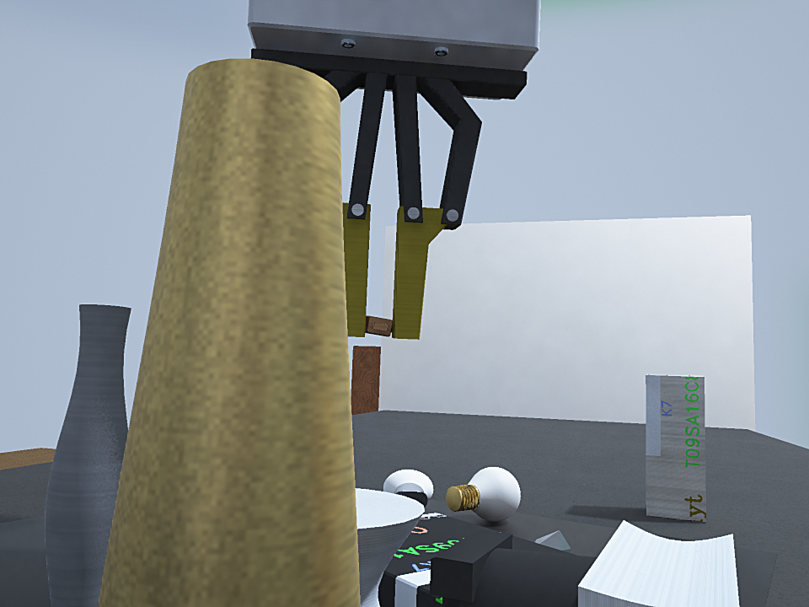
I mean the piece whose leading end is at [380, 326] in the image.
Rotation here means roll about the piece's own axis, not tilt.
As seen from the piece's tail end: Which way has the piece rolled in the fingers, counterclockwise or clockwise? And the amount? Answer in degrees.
counterclockwise, 7 degrees
